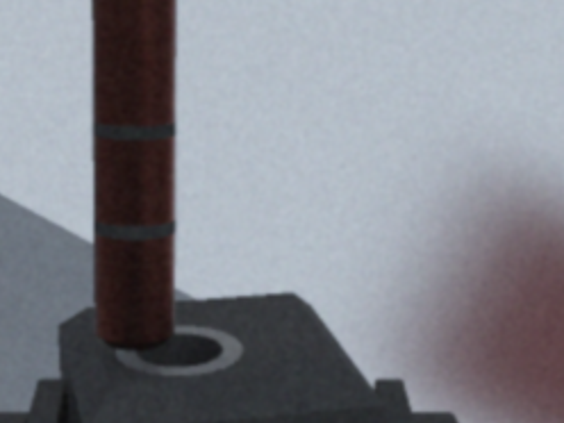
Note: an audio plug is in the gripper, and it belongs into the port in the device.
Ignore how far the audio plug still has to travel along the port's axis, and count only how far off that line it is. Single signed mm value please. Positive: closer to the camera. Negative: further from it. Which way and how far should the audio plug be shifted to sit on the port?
-2.0

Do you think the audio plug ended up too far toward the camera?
Yes

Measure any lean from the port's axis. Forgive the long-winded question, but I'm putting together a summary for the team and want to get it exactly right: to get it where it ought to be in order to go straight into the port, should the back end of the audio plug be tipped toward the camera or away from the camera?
Toward

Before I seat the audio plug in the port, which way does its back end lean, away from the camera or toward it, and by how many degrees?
Away from the camera, by 6 degrees.

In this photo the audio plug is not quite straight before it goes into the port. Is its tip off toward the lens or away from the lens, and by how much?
Toward the lens, 6°

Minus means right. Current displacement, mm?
3.5 mm

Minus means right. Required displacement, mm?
-3.5 mm

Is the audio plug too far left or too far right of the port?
left
